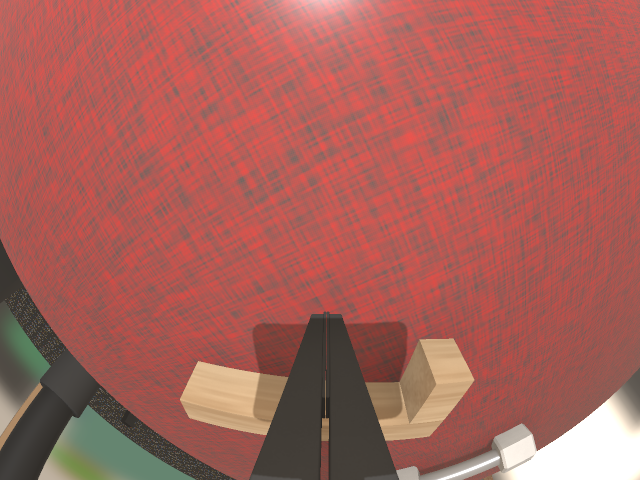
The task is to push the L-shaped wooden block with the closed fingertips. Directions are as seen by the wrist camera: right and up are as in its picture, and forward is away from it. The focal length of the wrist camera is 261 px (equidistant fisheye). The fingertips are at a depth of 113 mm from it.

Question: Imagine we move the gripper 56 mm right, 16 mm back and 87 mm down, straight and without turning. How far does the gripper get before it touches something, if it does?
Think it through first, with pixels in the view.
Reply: Path of the gripper's tip: (326, 324) to (425, 466)
Height above the table: 10 mm to 57 mm
Nothing is in the way.
Answer: All the way
